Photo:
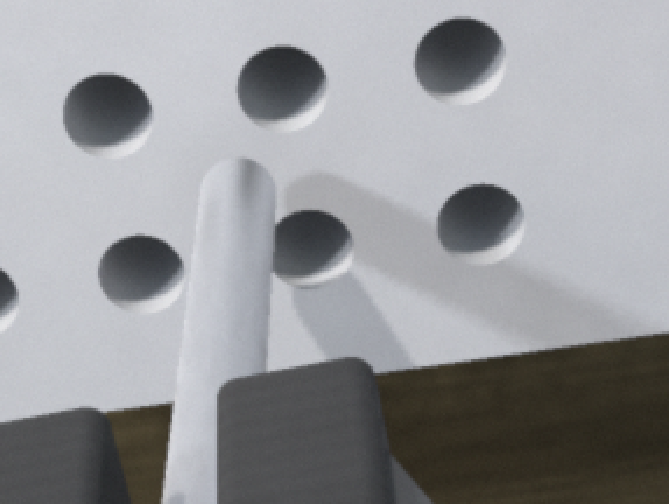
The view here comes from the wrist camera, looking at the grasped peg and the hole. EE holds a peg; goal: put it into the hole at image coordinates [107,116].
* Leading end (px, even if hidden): (238, 189)
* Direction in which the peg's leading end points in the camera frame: [0.03, -0.53, 0.85]
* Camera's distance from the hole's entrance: 15.8 cm

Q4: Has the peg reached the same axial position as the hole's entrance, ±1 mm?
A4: No
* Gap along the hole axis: 3.6 mm
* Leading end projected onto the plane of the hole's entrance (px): (240, 165)
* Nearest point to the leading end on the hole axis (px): (104, 139)
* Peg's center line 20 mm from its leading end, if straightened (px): (231, 342)

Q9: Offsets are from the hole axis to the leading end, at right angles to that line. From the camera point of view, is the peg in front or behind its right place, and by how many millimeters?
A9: Behind, 2.3 mm

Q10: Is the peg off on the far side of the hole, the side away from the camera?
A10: Yes

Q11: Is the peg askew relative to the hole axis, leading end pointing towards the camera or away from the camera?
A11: Away

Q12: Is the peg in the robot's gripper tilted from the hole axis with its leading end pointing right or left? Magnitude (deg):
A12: 1° right
